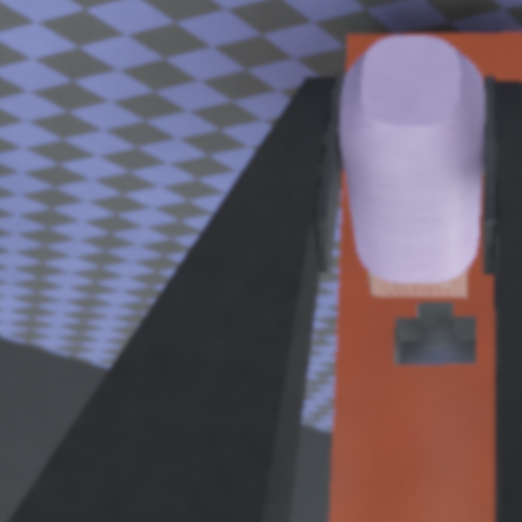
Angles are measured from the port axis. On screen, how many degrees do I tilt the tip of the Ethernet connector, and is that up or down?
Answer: 4.4°, up
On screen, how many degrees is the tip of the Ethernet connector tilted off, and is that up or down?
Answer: 4.4°, down
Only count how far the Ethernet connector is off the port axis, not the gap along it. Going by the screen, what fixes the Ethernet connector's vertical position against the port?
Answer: Bring it lower
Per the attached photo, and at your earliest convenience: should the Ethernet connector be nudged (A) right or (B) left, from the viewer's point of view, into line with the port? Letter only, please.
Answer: A
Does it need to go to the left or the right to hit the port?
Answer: right
